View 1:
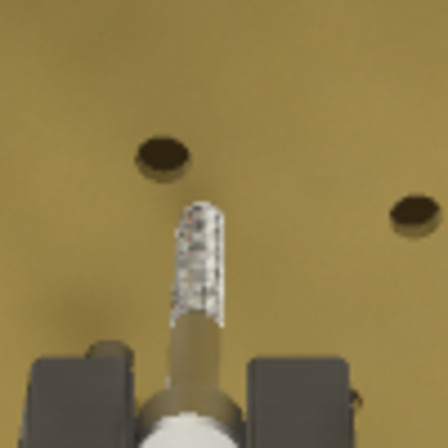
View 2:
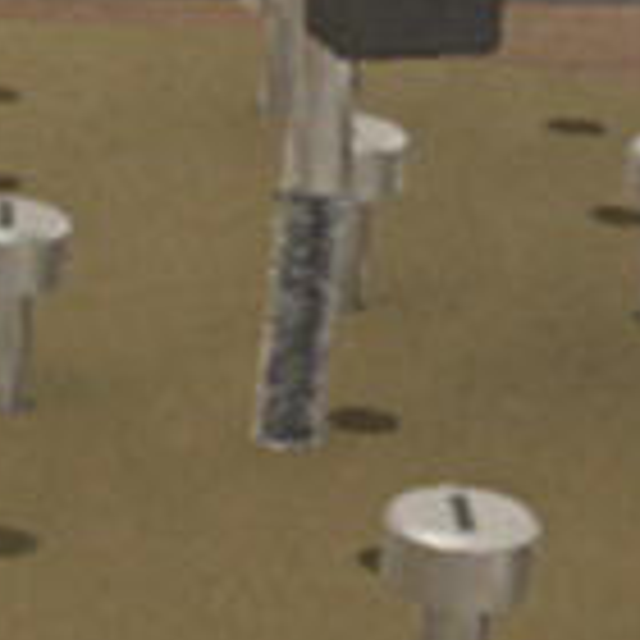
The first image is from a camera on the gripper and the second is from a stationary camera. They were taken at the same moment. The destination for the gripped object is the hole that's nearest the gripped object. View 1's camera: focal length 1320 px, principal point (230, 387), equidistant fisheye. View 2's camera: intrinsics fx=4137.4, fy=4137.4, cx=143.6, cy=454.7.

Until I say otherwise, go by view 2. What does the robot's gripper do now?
Shift the gripped object 5.7 mm to the right and 6.4 mm away from the viewer. Then push it straight in.
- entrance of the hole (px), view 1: (163, 160)
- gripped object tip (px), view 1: (201, 221)
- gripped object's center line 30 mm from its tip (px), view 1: (192, 400)
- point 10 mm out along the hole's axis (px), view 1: (158, 212)
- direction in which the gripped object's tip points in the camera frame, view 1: [0.01, -0.63, 0.78]
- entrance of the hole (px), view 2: (362, 420)
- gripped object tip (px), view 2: (284, 440)
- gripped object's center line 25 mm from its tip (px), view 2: (322, 114)
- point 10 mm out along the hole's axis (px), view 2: (374, 295)
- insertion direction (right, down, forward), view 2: [-0.07, 0.93, 0.36]
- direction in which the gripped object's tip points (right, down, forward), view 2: [-0.10, 0.94, 0.34]
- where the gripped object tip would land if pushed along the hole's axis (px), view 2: (284, 443)
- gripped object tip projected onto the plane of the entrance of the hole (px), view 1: (201, 220)
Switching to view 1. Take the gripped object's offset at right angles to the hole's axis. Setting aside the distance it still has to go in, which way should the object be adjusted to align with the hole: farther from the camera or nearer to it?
Nearer
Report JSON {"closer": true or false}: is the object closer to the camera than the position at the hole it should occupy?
{"closer": false}
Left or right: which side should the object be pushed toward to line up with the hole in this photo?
left
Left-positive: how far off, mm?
-4.4 mm
